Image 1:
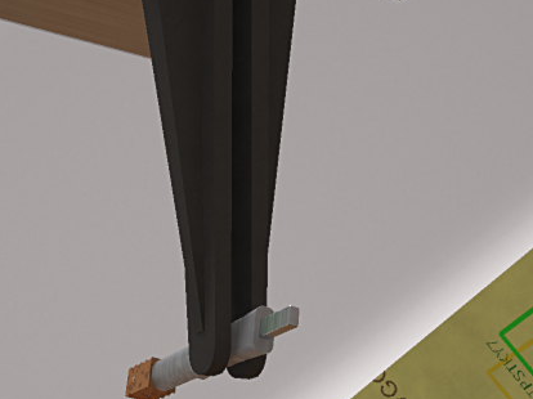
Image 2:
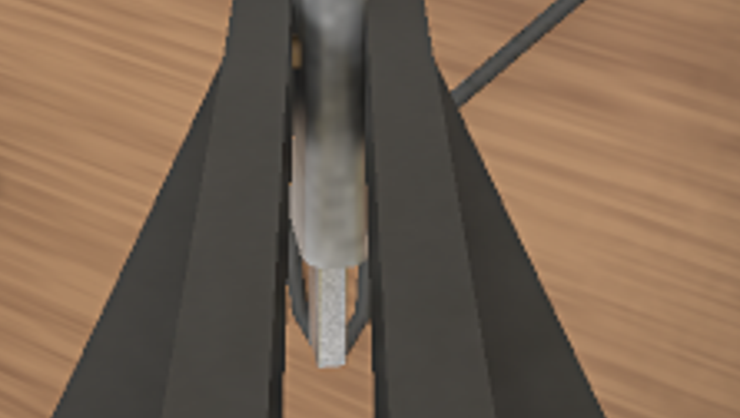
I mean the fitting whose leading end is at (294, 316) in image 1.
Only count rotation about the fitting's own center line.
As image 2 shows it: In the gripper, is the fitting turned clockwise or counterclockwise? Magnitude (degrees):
Counterclockwise, 9°

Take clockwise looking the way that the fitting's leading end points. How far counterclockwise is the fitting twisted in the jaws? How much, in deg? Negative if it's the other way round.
9

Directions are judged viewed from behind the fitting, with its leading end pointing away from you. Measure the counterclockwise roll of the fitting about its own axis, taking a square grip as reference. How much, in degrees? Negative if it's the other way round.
9

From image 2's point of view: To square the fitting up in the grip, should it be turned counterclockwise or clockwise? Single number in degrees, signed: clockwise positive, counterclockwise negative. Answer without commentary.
9
